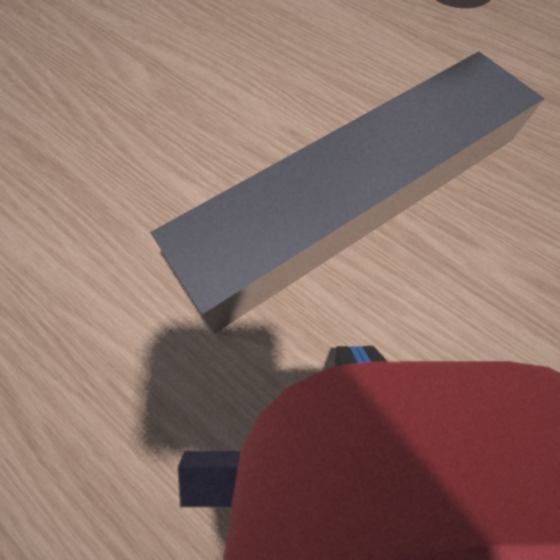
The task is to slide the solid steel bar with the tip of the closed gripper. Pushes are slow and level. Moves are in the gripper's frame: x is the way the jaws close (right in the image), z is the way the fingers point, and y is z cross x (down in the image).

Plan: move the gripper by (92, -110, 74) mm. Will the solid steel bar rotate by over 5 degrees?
Yes.

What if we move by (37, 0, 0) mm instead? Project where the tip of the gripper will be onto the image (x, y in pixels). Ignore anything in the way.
(451, 356)

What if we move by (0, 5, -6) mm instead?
(358, 377)
